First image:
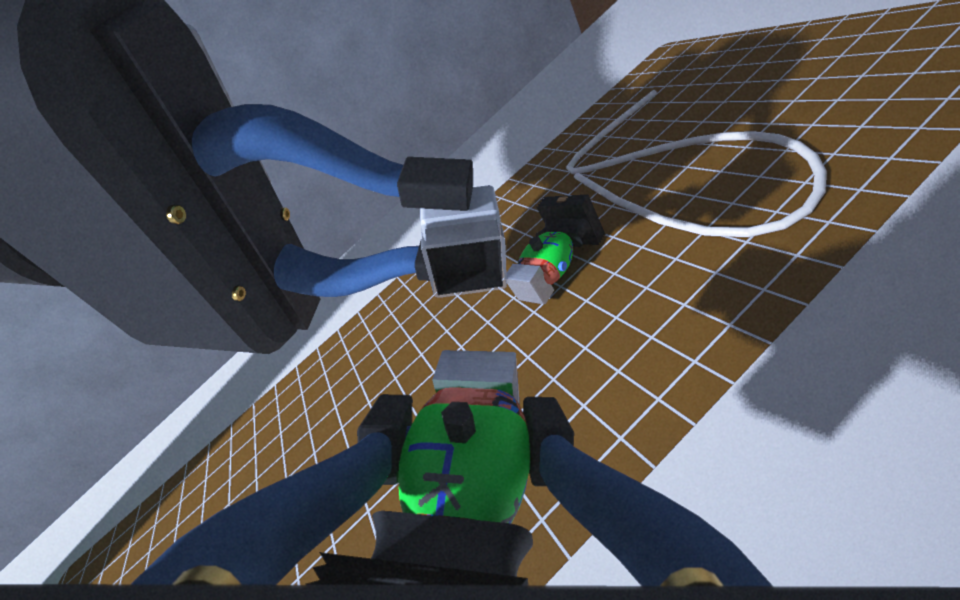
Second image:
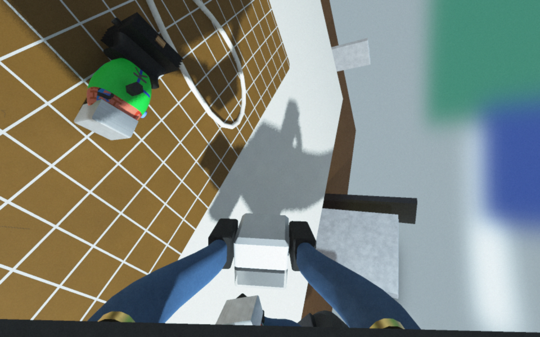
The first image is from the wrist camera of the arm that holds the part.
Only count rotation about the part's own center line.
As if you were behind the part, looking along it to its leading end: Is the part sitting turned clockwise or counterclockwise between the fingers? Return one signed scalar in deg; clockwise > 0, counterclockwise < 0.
-8
